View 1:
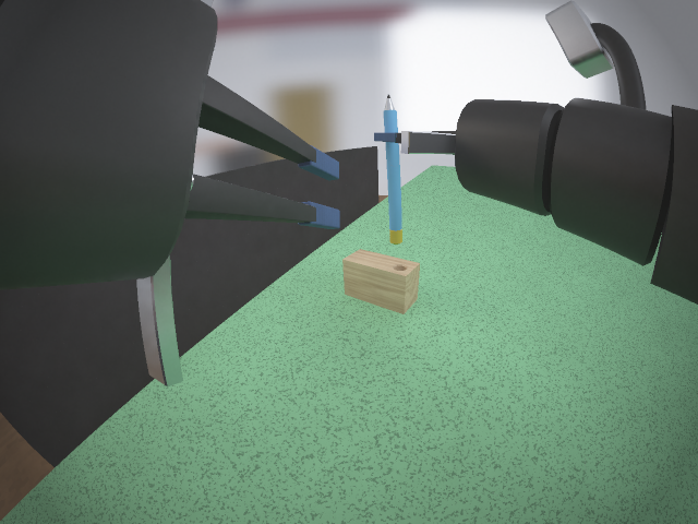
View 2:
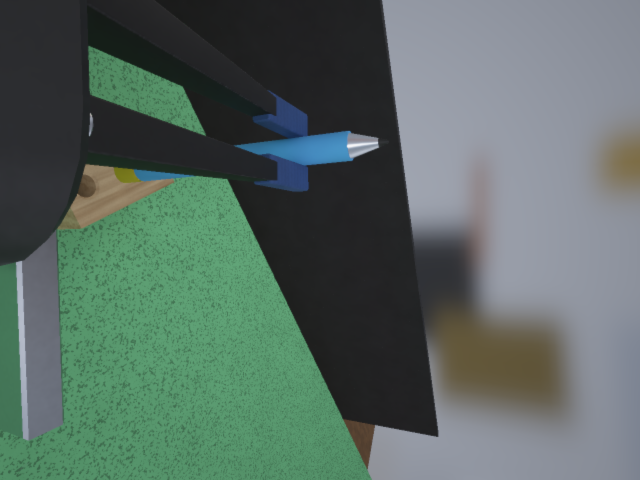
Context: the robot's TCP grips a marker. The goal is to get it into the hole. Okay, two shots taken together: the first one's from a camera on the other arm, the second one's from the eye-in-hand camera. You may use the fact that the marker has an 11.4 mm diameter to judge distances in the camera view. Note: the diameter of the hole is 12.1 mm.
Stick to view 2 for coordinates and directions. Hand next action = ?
Tilt the marker's tail end 3° toward the camera, pivoting on its leading end. Shift the marker 5 mm down in the image and 1 mm toward the camera. Then slide it straight in.
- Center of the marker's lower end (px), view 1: (396, 242)
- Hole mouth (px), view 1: (400, 267)
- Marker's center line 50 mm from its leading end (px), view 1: (394, 188)
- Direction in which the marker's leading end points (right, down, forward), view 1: [0.08, 0.92, 0.38]
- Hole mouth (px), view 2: (86, 185)
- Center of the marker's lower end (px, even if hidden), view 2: (122, 171)
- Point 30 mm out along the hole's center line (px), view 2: (127, 181)
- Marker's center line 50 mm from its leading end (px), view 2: (206, 162)
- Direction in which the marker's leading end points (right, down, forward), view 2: [-0.94, 0.02, 0.33]
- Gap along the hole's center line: 26 mm
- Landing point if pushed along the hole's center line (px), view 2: (86, 176)
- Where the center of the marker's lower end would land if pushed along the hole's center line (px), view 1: (395, 268)
